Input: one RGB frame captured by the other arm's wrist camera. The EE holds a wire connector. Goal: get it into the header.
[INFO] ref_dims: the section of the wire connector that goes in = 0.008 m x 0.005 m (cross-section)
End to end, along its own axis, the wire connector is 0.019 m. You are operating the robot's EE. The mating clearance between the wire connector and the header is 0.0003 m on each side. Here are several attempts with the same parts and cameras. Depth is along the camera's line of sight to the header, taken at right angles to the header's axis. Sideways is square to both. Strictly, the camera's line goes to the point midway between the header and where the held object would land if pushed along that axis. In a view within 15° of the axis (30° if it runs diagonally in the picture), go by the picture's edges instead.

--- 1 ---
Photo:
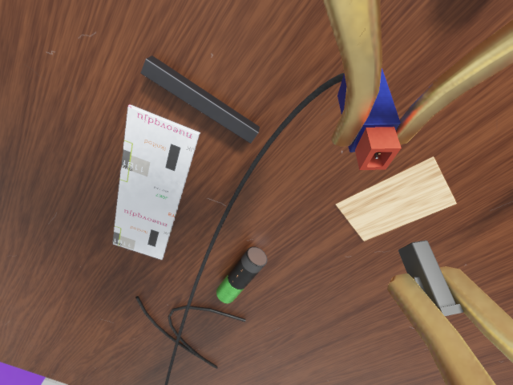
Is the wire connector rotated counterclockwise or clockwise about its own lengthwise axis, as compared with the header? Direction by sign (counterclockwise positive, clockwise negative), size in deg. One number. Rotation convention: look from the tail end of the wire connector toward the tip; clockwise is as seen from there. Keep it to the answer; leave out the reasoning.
-3
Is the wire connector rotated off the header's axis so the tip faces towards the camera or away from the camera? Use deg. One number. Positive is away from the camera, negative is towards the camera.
-6
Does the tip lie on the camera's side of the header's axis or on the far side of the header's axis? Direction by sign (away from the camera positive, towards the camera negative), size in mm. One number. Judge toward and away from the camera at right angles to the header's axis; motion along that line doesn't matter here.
4.2
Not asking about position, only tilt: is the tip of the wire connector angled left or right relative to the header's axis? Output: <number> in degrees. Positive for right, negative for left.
-7
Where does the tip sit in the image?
(411, 244)
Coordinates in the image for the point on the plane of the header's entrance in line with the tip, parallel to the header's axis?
(388, 163)

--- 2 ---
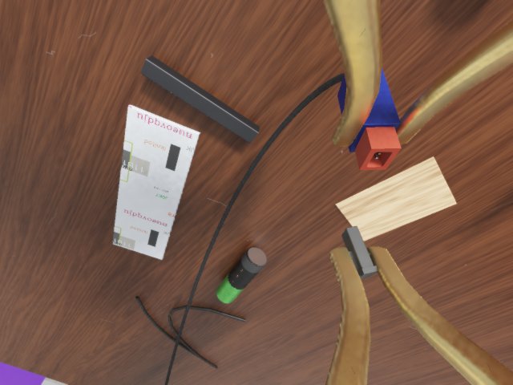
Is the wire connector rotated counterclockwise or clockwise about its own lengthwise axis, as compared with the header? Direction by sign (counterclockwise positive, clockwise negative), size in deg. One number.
0
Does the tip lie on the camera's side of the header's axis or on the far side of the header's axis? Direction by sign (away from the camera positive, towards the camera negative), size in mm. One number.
30.0
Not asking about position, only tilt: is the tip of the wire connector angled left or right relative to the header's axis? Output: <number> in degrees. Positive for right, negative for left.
-11
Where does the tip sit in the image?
(348, 230)
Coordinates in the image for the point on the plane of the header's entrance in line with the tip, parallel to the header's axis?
(344, 204)

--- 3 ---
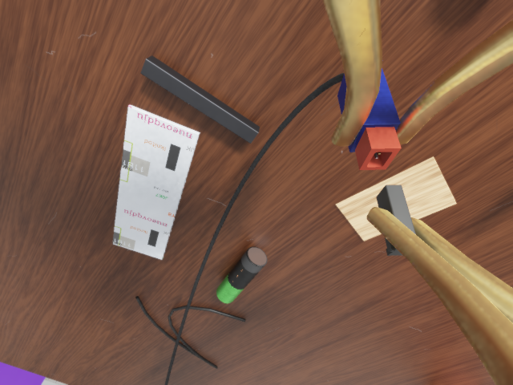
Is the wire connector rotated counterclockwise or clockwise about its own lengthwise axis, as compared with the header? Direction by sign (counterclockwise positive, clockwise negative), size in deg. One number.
0
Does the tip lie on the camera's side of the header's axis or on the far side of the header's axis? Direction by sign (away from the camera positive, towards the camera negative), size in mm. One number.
-0.1
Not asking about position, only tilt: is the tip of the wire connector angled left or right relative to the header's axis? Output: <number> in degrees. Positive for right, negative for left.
0
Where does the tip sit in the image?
(388, 190)
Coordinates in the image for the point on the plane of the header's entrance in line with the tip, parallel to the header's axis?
(379, 159)

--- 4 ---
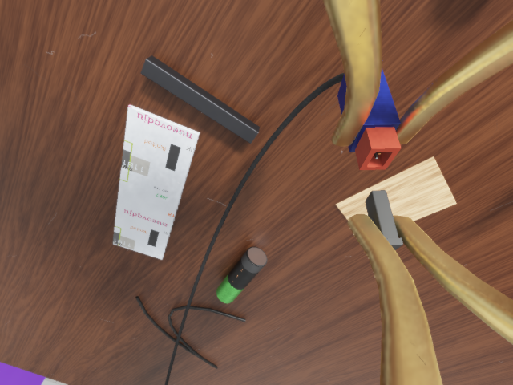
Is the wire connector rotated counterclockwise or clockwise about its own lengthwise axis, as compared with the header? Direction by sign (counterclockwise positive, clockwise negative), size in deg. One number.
2
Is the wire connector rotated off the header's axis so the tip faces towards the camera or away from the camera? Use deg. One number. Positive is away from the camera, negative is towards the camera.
0
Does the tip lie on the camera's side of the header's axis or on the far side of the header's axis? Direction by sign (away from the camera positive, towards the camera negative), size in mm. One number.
8.3
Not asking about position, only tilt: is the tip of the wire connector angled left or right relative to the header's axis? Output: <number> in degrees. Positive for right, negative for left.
0
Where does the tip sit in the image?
(375, 195)
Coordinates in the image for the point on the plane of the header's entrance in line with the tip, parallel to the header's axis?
(369, 174)

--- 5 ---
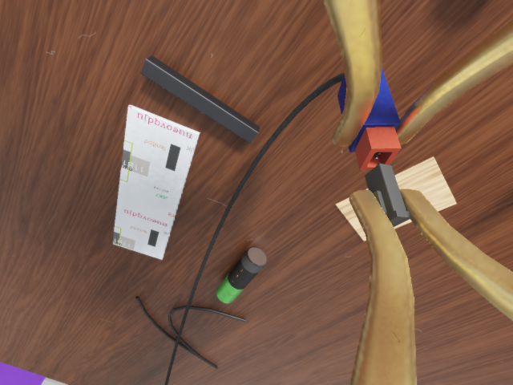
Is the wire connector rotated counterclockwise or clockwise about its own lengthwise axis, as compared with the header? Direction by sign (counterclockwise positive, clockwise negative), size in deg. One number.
-18
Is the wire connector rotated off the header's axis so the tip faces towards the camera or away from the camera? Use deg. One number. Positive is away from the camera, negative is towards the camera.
-1
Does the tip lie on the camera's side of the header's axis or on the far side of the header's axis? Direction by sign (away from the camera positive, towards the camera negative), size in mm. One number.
2.3
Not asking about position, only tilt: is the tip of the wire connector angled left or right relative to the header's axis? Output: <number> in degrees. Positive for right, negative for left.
-2
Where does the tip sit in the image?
(377, 170)
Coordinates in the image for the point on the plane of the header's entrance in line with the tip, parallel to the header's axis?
(375, 164)

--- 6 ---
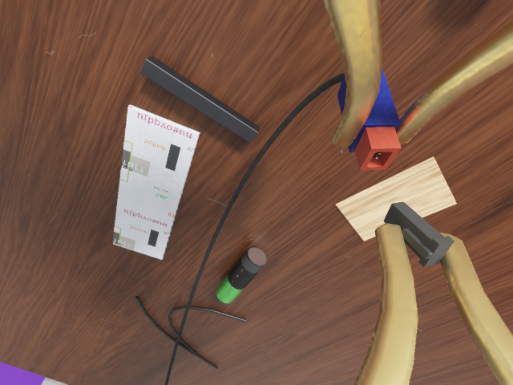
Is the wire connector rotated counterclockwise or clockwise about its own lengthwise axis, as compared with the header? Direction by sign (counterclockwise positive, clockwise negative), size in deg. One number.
-10
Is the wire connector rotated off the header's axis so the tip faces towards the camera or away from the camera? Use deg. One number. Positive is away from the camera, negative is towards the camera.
13
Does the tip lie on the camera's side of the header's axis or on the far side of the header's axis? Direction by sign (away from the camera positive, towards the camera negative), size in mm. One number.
9.0
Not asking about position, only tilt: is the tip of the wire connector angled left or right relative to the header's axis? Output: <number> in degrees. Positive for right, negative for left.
-26
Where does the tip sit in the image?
(392, 211)
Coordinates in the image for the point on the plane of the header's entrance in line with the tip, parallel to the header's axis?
(382, 172)

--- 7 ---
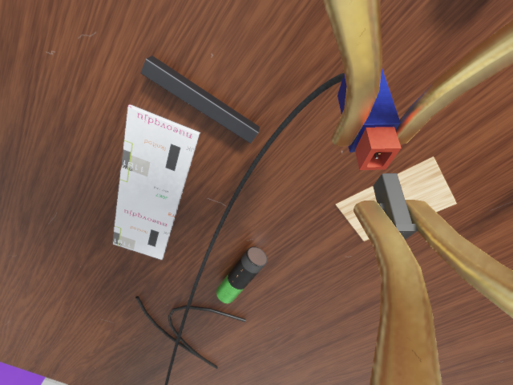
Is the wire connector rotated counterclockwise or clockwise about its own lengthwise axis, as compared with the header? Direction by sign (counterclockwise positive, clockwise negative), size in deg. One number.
0
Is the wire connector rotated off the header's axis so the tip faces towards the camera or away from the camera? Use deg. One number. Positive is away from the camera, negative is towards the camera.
0
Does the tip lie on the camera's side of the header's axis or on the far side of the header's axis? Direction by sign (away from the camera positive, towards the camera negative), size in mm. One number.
0.0
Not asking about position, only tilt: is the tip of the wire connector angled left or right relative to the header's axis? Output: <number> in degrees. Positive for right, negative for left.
0
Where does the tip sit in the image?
(384, 179)
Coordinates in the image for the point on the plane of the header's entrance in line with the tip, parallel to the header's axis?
(379, 159)

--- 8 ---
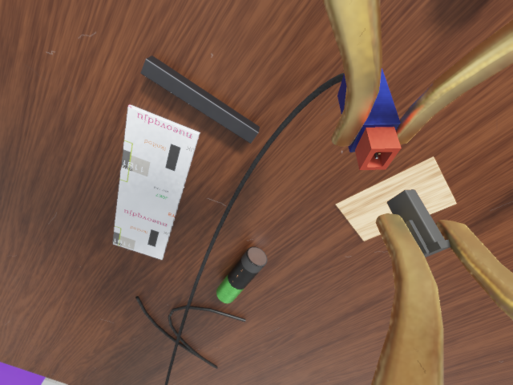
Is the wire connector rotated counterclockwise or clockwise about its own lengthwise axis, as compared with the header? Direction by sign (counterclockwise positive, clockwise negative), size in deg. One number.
-23
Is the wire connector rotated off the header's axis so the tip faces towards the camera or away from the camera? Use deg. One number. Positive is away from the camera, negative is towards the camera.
-7
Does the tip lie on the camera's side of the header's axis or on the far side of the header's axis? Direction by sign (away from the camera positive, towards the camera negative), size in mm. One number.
3.7
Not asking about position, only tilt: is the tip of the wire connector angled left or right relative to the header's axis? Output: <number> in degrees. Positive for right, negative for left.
-11
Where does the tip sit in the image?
(400, 195)
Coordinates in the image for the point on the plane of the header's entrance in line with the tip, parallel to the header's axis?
(390, 162)
